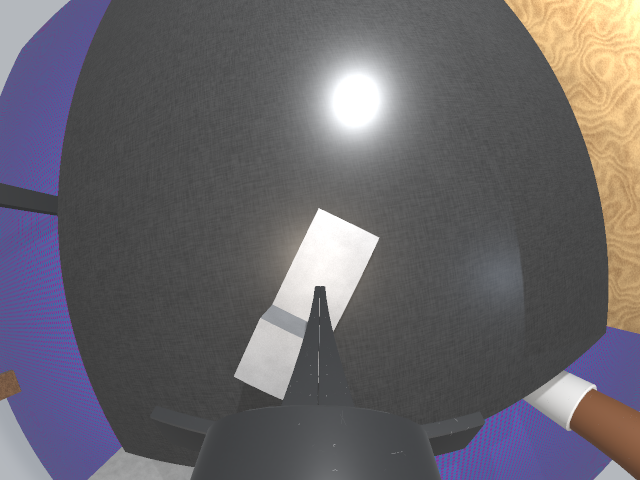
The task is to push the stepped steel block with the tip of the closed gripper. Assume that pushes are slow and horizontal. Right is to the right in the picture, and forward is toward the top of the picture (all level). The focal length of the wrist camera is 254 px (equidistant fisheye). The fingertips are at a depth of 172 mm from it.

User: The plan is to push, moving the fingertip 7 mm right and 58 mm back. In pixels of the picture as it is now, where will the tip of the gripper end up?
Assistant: (329, 365)

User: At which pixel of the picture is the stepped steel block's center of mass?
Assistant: (299, 327)

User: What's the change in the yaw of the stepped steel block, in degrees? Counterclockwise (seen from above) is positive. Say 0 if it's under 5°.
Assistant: -20
